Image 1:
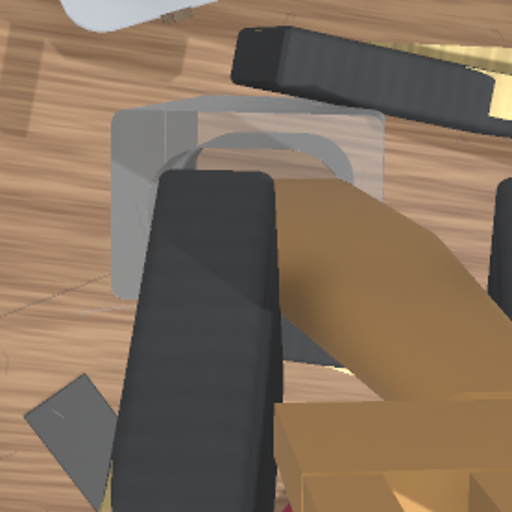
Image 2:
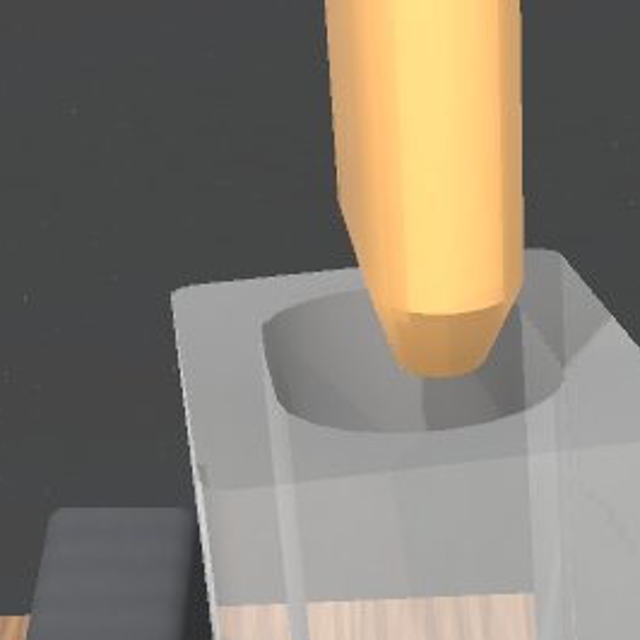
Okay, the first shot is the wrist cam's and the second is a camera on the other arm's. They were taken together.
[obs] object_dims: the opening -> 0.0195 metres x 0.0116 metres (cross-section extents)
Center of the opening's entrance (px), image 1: (246, 207)
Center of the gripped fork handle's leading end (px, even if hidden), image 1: (287, 205)
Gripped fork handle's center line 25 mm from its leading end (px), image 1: (317, 234)
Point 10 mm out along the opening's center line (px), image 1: (236, 218)
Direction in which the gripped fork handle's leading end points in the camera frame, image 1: [-0.19, -0.11, 0.98]
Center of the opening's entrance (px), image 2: (405, 351)
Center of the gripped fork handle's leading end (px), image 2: (431, 328)
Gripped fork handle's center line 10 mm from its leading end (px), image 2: (420, 84)
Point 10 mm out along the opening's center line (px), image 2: (387, 111)
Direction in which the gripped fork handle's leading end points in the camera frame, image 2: [0.03, 0.83, 0.56]
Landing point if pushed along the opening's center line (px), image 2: (434, 381)
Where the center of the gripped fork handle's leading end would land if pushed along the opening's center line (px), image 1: (289, 203)
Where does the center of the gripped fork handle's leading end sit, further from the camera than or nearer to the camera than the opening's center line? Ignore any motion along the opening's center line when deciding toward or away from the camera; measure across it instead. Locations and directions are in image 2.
Nearer
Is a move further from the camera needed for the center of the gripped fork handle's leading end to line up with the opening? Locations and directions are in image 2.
Yes
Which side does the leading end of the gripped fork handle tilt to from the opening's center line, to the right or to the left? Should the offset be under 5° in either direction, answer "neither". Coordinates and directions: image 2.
neither
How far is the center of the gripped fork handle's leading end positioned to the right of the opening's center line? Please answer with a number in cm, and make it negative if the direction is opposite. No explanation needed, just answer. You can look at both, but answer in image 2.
0.1
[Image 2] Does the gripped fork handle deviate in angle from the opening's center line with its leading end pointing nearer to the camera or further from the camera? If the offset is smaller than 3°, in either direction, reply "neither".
Further
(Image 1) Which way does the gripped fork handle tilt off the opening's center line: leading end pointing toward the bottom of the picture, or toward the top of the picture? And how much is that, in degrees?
0.2° up
